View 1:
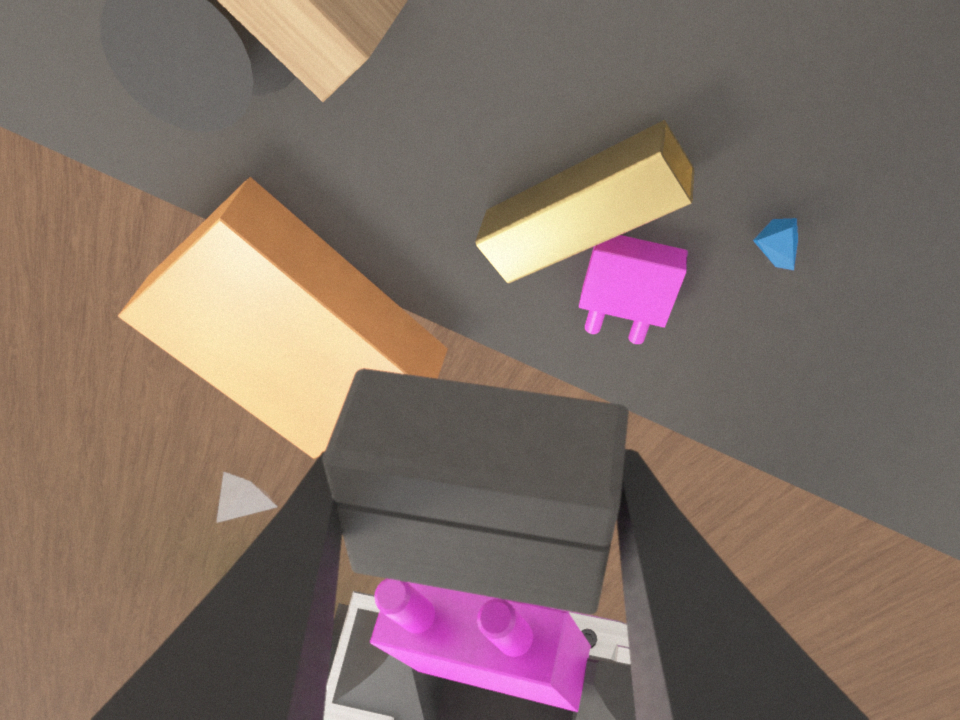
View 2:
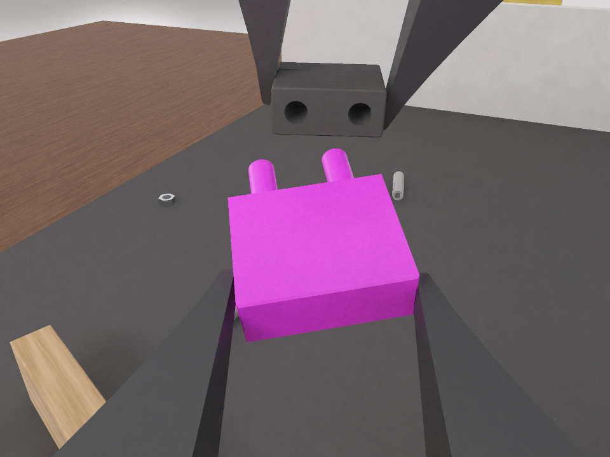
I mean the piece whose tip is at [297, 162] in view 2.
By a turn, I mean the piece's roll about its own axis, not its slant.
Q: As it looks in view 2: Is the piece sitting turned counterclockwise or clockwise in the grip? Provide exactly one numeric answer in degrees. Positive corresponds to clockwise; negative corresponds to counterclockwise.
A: -3
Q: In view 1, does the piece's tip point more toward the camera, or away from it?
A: Toward
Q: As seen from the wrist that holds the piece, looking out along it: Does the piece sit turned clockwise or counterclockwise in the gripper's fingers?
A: Counterclockwise
